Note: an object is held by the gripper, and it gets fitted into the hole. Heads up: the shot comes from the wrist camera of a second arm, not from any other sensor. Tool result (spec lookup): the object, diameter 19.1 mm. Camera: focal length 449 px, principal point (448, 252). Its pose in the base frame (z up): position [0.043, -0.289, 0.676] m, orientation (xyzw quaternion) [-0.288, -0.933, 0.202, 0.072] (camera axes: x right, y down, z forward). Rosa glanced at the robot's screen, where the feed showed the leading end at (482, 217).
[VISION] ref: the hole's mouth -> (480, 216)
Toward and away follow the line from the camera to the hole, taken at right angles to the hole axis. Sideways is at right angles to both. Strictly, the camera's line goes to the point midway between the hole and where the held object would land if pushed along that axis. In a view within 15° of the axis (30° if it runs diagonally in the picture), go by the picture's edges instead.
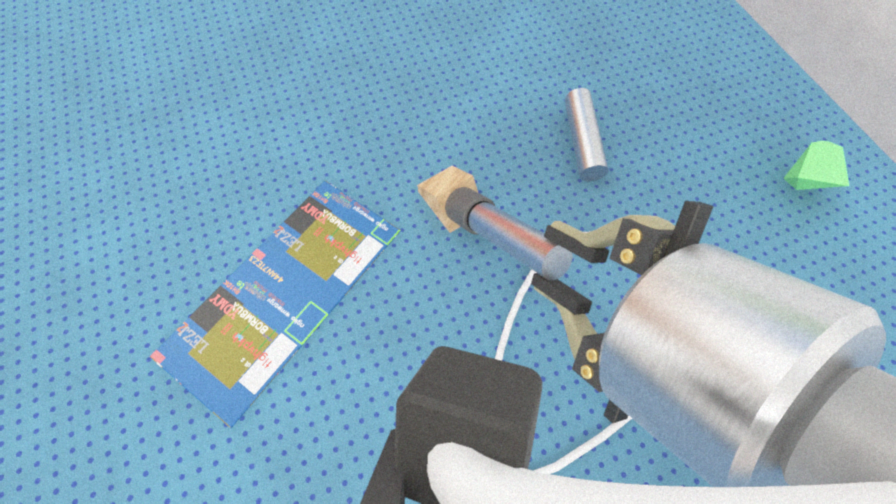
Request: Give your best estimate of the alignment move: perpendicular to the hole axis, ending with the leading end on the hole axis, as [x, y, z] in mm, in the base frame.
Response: [0.0, 0.0, 0.1]
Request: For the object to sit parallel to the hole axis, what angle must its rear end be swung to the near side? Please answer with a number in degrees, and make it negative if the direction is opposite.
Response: 0.0
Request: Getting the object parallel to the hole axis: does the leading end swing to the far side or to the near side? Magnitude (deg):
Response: 0.0 degrees
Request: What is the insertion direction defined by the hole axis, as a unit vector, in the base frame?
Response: [0.00, -0.83, -0.56]
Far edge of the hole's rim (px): (491, 222)
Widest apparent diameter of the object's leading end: 32 px
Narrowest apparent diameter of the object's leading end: 24 px
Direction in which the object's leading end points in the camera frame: [-0.48, -0.38, 0.79]
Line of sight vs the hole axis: 38.7 degrees
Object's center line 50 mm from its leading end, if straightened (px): (534, 249)
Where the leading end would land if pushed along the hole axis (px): (480, 216)
